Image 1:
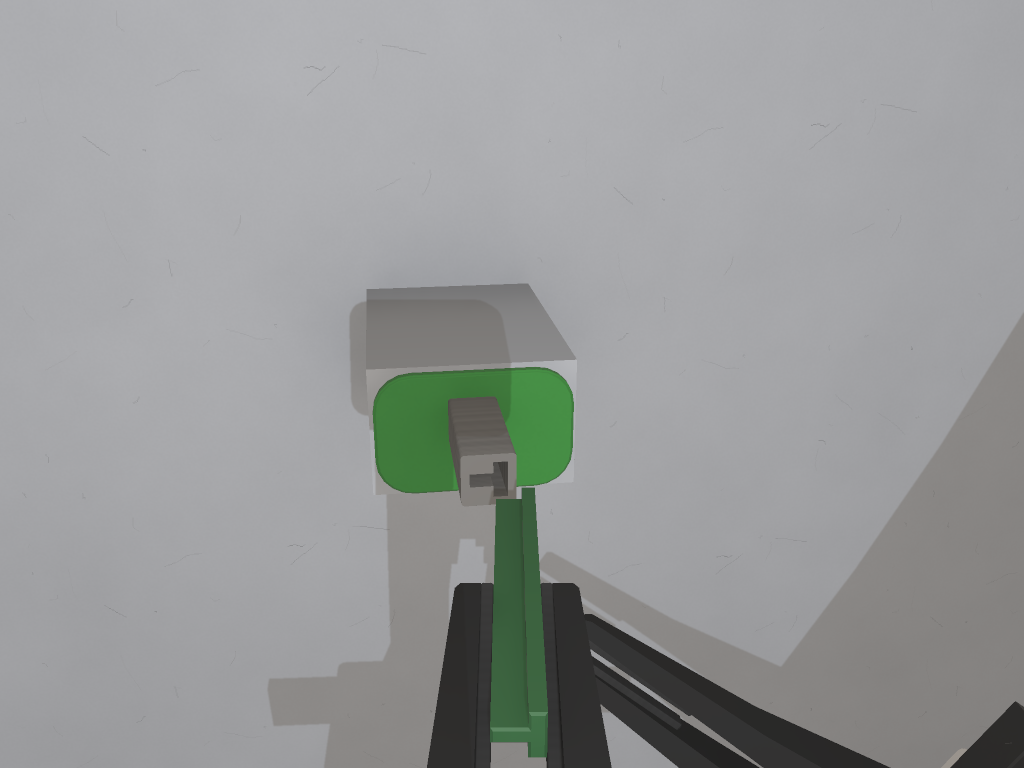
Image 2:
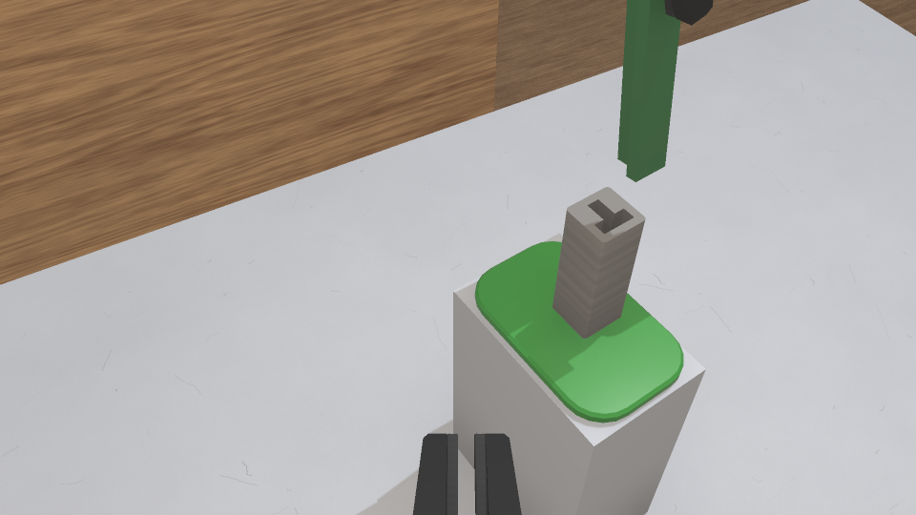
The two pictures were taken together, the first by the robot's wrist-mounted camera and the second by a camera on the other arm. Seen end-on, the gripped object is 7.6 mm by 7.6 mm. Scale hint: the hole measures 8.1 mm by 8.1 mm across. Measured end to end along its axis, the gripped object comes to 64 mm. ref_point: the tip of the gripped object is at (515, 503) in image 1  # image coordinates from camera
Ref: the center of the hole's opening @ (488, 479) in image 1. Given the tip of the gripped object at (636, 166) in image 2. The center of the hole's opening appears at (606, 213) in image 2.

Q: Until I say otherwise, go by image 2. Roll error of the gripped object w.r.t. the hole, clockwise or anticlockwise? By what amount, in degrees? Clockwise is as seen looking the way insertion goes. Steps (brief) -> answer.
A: Across its tip, its midline runs from (622, 158) to (650, 175)
Matched to the hole, that would run from (622, 158) to (650, 175)
So it's rolled about 0°
Answer: 0 degrees
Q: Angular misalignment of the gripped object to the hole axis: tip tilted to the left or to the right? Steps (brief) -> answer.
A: Tip at (636, 166)
30 mm back along its center line: (647, 20)
If it were straight, that would be at (666, 30)
The difference has a component of 20.7 px to the left
At about 6.19 px/mm, that's 20.7 / 6.19 = 3.3 mm
Its back end leans asin(3.3 / 30) = 6° that way, so its tip points to the right
Answer: right
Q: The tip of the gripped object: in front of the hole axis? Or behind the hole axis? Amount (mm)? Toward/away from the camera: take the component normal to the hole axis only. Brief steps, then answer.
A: Image 2: tip at (636, 166), hole at (606, 213)
Image 1: tip at (515, 503), hole at (488, 479)
Let g be the gap along the axis, d the offset away from image 2's camera, and s the offset to the right in image 2
s ≈ 3.8 mm
In image 2 it looks 9.8 mm out along the axis: 0.71 g + 0.7 d - 0.01 s = 9.8
In image 1 it looks 5.9 mm out along the axis: 0.46 g - 0.8 d - 0.39 s = 5.9
Solving: g = 14.6 mm, d = -0.8 mm
Answer: in front, 0.8 mm
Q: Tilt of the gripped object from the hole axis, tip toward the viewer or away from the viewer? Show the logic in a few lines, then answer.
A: If it were straight, the gripped object would be seen about 49° from end-on
It's seen about 54° from end-on
Its back end leans 54 - 49 = 5° away from the viewer, so its tip points toward the viewer
Answer: toward
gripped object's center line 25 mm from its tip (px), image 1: (516, 574)
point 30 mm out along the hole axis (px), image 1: (508, 554)
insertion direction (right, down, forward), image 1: [-0.14, -0.36, 0.92]
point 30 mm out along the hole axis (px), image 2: (629, 95)
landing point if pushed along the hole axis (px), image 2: (624, 220)
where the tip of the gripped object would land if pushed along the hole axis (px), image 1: (505, 471)
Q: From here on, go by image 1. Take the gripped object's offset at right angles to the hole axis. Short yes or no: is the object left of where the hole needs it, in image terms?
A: No
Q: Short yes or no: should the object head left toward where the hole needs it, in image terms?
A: Yes
